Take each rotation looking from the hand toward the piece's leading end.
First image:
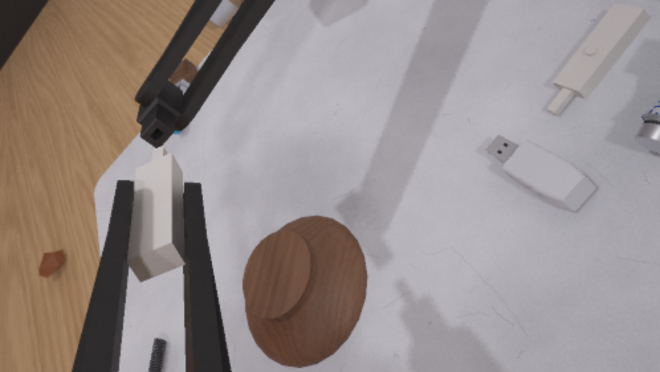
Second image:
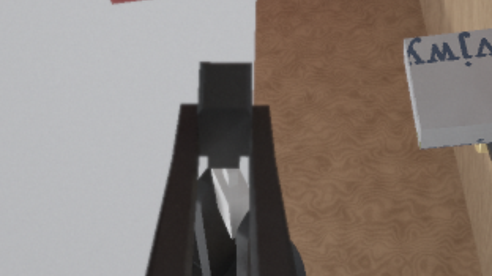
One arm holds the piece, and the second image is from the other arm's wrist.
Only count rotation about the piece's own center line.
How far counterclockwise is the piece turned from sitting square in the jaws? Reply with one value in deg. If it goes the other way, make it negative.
29

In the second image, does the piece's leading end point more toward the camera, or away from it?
toward
